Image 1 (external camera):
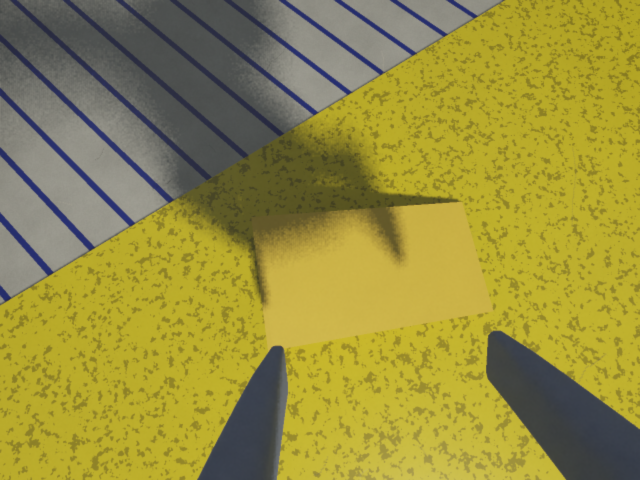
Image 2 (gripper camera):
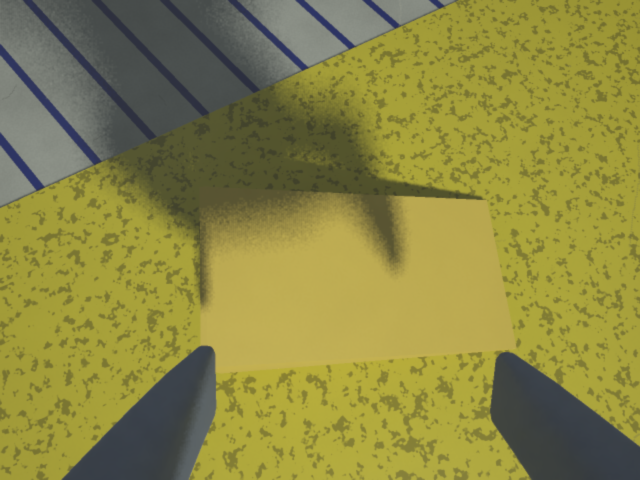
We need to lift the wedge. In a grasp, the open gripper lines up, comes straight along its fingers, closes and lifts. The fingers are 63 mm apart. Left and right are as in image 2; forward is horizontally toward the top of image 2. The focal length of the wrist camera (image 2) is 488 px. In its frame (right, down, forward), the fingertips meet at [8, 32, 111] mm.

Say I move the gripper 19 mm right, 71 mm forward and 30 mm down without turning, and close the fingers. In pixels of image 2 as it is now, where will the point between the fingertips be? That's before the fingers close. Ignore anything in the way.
[400, 162]

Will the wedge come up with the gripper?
No

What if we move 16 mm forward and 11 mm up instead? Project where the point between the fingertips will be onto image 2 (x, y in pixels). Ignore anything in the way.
[357, 306]

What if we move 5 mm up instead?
[356, 382]

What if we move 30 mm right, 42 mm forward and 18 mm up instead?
[492, 180]

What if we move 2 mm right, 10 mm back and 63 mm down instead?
[346, 418]
